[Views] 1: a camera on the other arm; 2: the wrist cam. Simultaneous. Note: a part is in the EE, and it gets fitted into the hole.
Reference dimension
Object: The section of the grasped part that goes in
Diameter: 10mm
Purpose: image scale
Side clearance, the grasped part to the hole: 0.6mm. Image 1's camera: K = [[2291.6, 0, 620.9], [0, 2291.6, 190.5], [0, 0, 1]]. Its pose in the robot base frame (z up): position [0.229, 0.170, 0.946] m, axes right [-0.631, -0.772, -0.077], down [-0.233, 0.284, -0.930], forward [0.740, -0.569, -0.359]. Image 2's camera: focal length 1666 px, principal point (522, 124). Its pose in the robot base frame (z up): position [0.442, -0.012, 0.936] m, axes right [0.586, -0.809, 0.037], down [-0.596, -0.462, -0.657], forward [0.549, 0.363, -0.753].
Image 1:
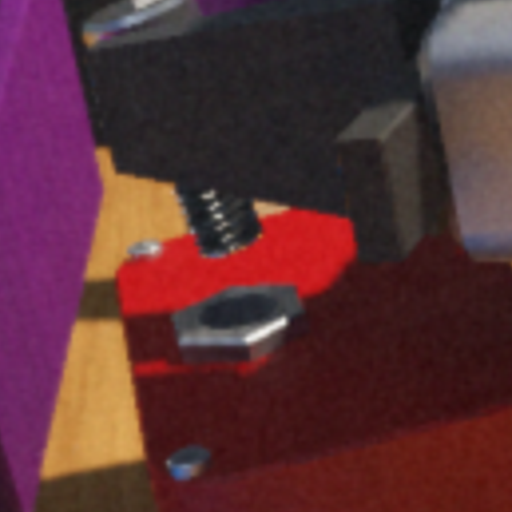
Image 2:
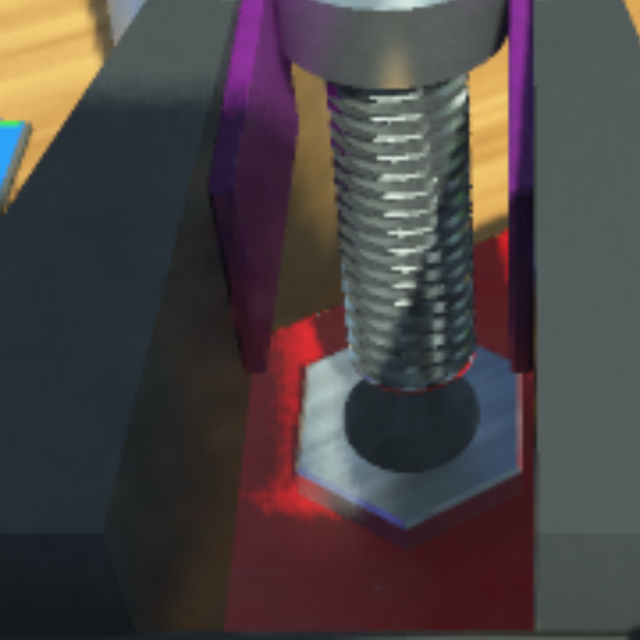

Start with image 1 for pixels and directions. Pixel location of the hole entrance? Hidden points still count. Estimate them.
(238, 311)
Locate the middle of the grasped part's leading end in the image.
(232, 243)
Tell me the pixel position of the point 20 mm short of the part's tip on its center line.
(179, 113)
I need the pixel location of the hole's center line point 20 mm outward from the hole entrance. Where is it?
(207, 180)
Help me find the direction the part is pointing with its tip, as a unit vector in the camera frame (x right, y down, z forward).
[0.31, 0.89, 0.32]
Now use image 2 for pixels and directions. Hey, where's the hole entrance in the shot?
(411, 414)
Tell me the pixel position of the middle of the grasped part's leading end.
(412, 351)
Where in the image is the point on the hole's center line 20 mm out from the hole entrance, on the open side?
(398, 254)
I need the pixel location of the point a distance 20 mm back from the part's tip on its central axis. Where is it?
(400, 138)
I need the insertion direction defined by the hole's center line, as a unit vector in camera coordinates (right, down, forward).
[0.00, 0.70, 0.71]
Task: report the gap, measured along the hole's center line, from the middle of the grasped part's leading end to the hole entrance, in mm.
10.2 mm
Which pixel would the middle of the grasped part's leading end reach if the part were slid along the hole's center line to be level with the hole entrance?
(418, 427)
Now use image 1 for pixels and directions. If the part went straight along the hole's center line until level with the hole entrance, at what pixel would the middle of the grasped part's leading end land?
(248, 309)
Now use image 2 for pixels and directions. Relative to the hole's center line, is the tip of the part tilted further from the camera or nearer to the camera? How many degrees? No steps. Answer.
Nearer, 9.8°
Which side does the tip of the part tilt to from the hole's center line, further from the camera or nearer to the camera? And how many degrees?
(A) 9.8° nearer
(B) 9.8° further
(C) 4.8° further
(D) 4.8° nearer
A
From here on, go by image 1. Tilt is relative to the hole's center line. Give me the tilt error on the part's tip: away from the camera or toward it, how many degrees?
Toward the camera, 4.7°
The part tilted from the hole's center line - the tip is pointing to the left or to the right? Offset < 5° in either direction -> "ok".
Right
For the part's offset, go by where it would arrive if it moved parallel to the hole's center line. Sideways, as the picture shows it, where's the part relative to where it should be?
Too far right
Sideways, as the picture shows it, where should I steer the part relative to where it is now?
Further left
